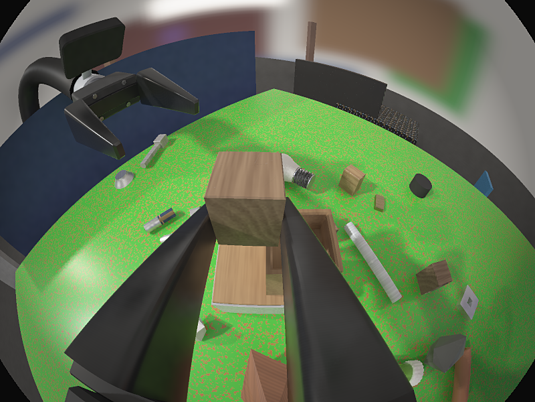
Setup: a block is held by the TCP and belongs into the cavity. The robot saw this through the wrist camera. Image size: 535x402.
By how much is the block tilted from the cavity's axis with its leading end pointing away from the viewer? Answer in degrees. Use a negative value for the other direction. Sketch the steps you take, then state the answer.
Leading end at (249, 222)
30 mm back along its center line: (247, 182)
If it were straight, that would be at (244, 185)
The difference has a component of 2.5 px away from the viewer
At about 1.63 px/mm, that's 2.5 / 1.63 = 1.5 mm
Its back end leans asin(1.5 / 30) = 3° that way, so its leading end points toward the viewer
Final answer: -3

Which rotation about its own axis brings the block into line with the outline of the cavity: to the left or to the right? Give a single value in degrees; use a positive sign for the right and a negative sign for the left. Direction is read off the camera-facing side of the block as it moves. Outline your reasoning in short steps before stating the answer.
Across its leading end, its midline runs from (223, 221) to (276, 222)
Matched to the cavity, that would run from (223, 221) to (276, 222)
So it's rolled about 0°
Final answer: 0

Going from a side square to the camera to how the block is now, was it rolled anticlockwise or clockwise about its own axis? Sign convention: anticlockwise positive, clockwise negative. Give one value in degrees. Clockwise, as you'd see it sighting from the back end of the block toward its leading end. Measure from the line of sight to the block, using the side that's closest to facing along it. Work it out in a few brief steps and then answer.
Across its leading end, its midline runs from (223, 221) to (276, 222)
Square to the camera, that would run from (223, 223) to (275, 220)
So it's rolled about 6° clockwise
Final answer: -6
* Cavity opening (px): (302, 238)
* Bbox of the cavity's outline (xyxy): [272, 213, 336, 267]
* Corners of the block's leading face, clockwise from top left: (227, 201), (275, 203), (276, 246), (219, 244)
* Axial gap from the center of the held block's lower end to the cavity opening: 10.6 mm
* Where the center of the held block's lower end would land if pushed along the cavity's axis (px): (250, 231)
